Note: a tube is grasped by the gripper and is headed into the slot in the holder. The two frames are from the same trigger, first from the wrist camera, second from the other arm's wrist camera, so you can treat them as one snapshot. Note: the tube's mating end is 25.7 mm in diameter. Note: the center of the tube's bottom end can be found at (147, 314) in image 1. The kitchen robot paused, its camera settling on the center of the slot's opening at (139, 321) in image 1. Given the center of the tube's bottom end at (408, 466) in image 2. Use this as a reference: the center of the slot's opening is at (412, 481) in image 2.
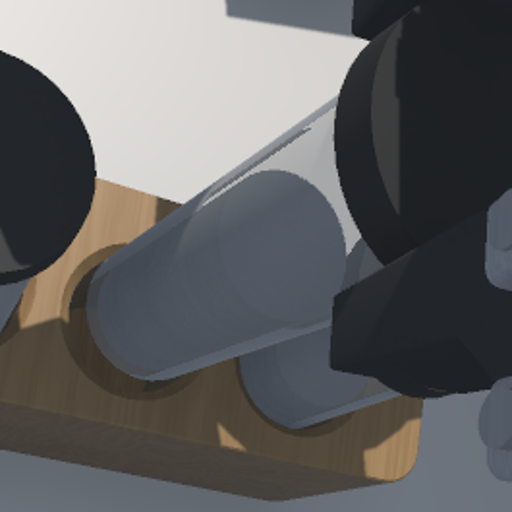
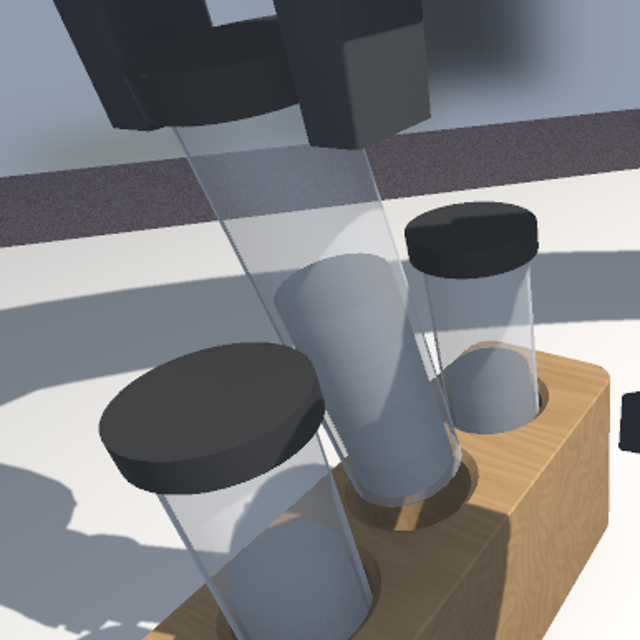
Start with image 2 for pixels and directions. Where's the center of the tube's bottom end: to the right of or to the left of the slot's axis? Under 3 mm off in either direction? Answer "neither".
neither
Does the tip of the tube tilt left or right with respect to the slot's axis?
Right
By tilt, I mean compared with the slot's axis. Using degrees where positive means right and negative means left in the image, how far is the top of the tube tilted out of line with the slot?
-6°
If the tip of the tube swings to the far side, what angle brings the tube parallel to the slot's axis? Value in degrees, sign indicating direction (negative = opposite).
-4
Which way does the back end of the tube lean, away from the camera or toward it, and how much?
Toward the camera, 4 degrees.
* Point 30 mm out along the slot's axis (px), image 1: (189, 275)
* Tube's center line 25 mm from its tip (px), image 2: (375, 385)
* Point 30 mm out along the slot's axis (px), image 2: (388, 378)
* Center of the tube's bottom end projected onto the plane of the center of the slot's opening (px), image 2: (412, 482)
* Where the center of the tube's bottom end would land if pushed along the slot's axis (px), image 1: (140, 321)
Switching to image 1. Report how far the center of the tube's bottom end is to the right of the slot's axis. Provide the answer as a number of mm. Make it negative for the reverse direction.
0.2
